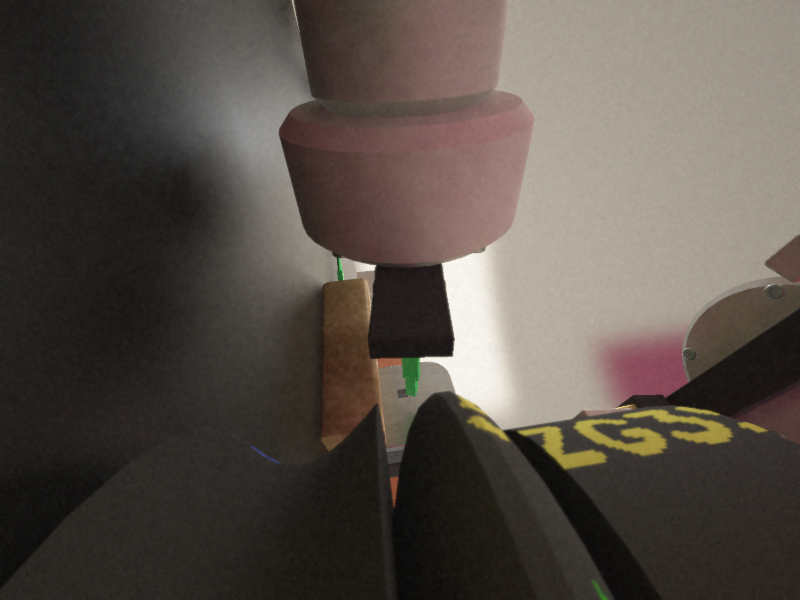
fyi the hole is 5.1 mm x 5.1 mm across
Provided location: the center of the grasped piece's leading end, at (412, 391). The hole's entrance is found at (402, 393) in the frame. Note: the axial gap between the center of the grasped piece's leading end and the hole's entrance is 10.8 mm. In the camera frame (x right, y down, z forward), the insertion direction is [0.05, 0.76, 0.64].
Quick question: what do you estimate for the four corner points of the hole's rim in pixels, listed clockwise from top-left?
(396, 389), (406, 388), (408, 396), (398, 398)
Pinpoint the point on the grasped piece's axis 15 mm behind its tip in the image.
(411, 372)
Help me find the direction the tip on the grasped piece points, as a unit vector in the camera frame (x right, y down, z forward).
[0.05, 0.76, 0.64]
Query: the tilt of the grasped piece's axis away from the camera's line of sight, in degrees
34
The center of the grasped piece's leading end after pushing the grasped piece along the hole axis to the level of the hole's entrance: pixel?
(412, 404)
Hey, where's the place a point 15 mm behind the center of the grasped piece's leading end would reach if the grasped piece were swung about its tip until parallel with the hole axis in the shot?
(411, 372)
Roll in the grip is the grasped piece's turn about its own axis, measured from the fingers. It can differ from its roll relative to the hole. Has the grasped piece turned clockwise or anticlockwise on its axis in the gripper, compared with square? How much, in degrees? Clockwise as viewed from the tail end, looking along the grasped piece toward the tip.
Unclear from this view: somewhere between 22 deg clockwise and 9 deg anticlockwise. I'd look again from closer, or from another side.
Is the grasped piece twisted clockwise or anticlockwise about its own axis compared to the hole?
Clockwise
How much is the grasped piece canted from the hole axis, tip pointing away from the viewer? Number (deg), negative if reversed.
0
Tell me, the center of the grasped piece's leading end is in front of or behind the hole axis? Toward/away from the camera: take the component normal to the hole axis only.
In front
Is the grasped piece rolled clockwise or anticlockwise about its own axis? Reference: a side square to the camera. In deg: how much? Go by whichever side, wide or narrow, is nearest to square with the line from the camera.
Unclear from this view: somewhere between 43 deg clockwise and 12 deg clockwise. A closer look or another angle would help.
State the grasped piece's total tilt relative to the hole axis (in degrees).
0
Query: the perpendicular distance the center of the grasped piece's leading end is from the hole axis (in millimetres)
8.1
